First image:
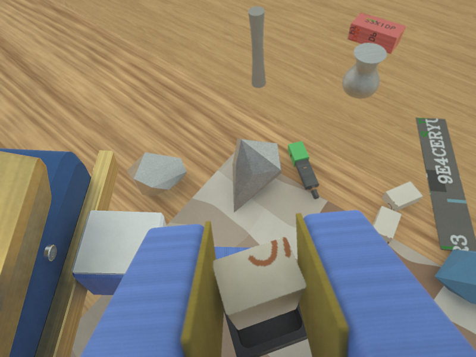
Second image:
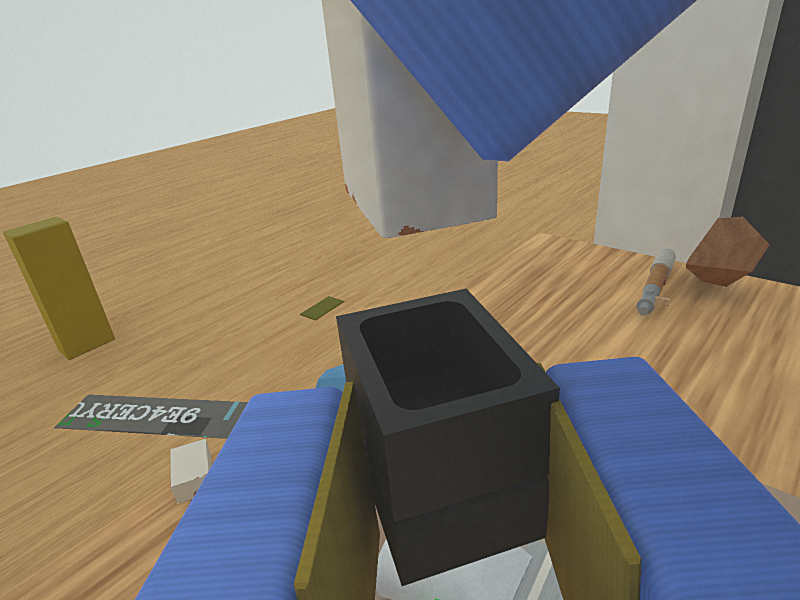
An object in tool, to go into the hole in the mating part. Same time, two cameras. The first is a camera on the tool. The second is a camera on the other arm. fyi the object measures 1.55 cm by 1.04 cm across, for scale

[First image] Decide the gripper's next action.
It's lined up and straight, so guide it straight in.
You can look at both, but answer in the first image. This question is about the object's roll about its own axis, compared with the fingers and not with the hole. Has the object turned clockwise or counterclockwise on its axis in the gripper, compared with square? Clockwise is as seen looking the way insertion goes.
Counterclockwise
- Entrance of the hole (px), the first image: (265, 314)
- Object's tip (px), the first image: (260, 298)
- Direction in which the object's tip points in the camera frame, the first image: [0.08, 0.52, 0.85]
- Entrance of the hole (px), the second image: (433, 347)
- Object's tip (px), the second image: (413, 202)
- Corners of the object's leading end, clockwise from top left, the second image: (344, 189), (436, 174), (499, 217), (383, 239)
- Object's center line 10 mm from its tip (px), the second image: (406, 90)
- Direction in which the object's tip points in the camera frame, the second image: [0.08, 0.87, 0.48]
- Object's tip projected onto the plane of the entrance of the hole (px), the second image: (423, 353)
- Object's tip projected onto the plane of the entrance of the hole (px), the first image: (261, 310)
